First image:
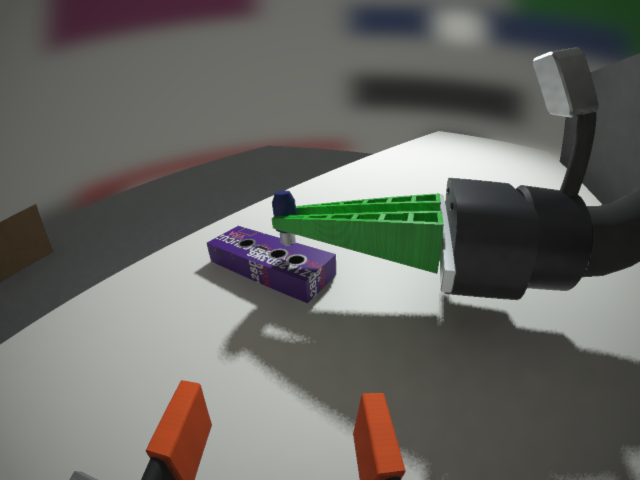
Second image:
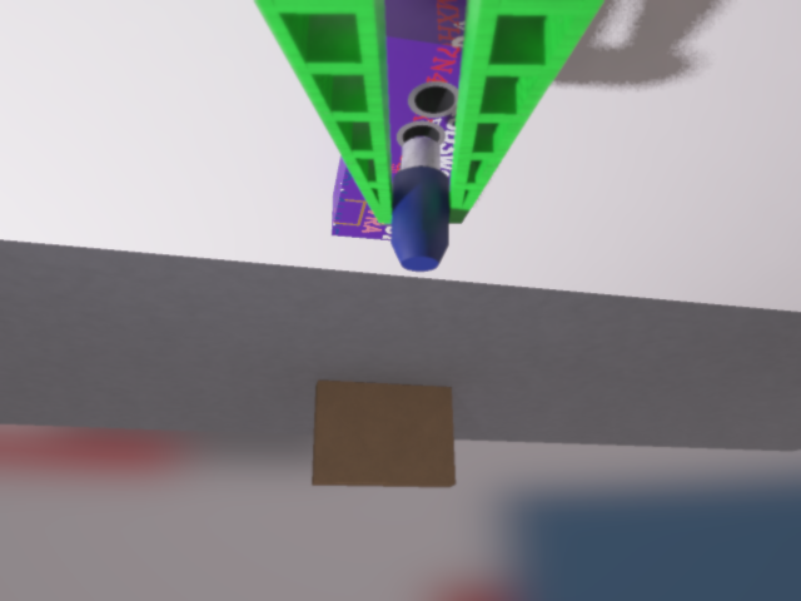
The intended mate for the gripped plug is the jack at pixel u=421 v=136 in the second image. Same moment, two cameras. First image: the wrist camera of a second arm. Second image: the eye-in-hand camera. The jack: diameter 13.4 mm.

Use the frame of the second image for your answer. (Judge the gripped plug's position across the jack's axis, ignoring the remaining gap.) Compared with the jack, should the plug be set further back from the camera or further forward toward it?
Further back

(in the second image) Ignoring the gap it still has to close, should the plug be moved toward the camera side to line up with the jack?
No

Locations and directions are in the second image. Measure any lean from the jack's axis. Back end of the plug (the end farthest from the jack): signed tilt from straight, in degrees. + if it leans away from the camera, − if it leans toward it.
2.9°

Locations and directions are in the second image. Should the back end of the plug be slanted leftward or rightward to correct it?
It should be slanted rightward.
